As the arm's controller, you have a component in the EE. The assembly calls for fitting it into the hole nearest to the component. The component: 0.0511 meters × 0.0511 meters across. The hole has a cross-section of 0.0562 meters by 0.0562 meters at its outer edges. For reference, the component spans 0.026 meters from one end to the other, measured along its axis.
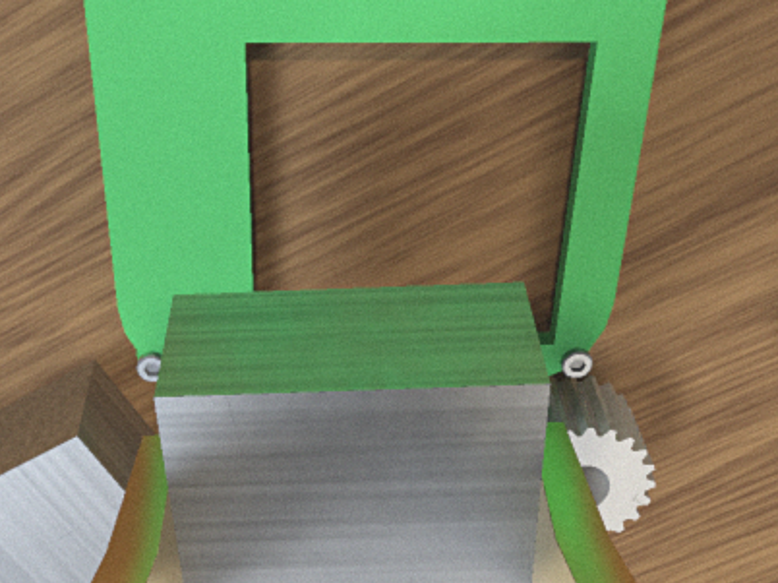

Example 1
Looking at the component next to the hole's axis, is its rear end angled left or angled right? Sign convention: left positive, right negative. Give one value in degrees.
1.8

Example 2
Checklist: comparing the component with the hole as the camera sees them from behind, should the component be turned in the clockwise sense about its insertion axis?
Yes

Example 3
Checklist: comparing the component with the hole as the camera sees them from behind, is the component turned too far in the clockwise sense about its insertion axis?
No
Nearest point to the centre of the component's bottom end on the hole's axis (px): x=434, y=312

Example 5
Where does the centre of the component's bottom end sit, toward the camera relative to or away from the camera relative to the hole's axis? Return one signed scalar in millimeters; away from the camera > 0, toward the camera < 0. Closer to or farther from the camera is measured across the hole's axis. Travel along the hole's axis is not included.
19
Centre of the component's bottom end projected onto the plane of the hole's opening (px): x=342, y=313
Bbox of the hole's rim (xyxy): [244, 41, 597, 347]

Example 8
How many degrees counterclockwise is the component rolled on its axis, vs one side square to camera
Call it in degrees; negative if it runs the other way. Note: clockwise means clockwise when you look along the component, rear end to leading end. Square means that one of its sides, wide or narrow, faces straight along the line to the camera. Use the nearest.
0.0

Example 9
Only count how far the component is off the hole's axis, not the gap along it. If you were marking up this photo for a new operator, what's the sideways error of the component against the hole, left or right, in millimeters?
Left, 15 mm

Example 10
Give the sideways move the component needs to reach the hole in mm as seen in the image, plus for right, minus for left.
+15 mm
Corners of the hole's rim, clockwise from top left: x=244, y=42, x=597, y=41, x=554, y=344, x=254, y=347
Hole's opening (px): x=412, y=206
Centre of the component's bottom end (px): x=352, y=428
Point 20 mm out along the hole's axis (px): x=423, y=260
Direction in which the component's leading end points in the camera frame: [0.00, -0.62, 0.78]
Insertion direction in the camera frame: [-0.03, -0.60, 0.80]
